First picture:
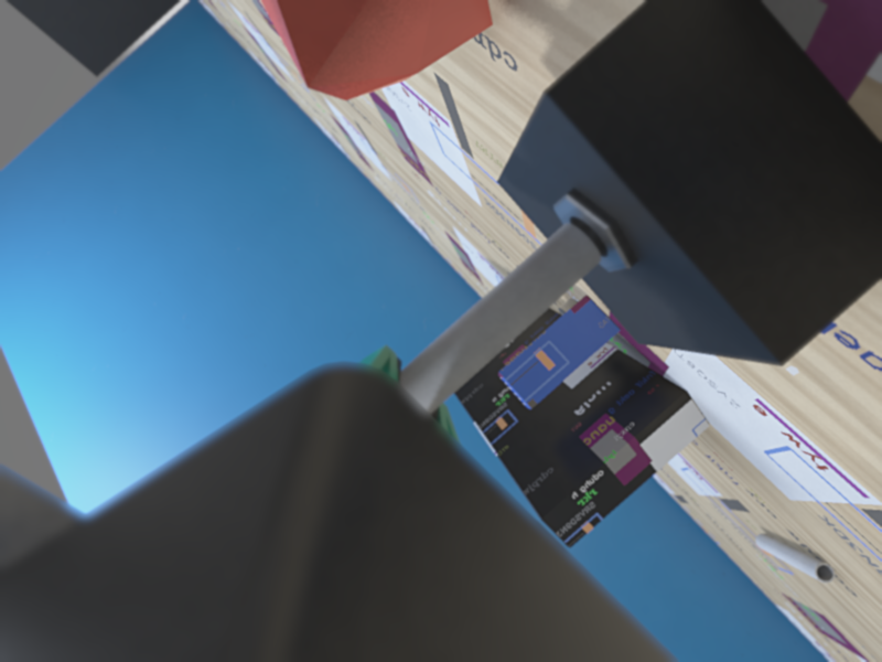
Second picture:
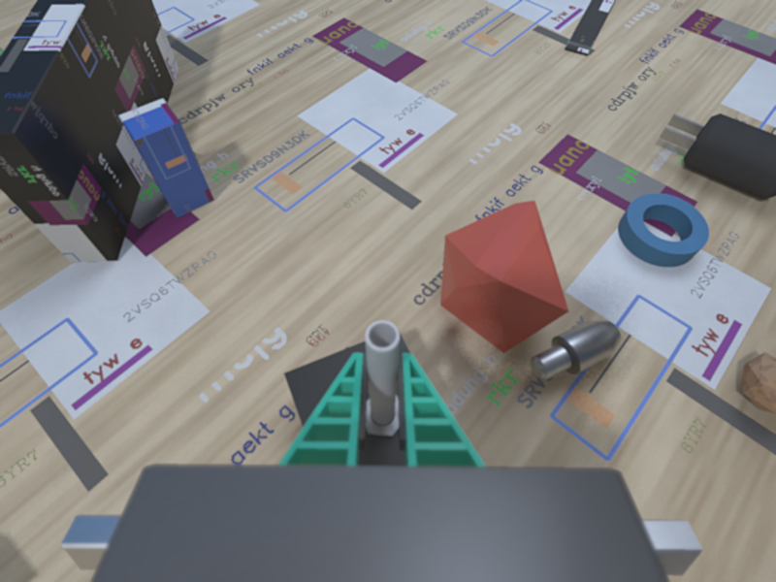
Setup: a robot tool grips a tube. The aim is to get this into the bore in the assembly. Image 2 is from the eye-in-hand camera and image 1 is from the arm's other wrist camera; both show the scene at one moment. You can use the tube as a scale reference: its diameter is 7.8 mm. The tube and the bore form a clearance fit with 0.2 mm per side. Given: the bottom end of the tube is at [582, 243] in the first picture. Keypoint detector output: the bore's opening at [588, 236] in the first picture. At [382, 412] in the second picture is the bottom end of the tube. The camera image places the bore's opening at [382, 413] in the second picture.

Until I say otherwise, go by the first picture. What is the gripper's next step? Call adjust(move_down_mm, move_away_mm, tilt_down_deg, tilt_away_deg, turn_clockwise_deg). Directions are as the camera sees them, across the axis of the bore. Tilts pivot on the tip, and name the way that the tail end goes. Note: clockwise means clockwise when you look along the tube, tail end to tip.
adjust(-0.1, 0.1, 0, 0, 0)
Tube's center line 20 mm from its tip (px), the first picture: [483, 331]
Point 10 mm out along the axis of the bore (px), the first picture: [538, 281]
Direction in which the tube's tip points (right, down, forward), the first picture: [0.74, -0.67, -0.01]
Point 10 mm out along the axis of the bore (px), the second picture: [382, 403]
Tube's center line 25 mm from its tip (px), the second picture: [382, 385]
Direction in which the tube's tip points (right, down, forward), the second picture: [0.00, 0.53, 0.85]
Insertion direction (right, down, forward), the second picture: [0.00, 0.53, 0.85]
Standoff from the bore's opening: 1.3 mm
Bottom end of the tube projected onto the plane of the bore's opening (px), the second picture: [382, 413]
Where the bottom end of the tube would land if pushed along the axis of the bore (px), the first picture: [588, 237]
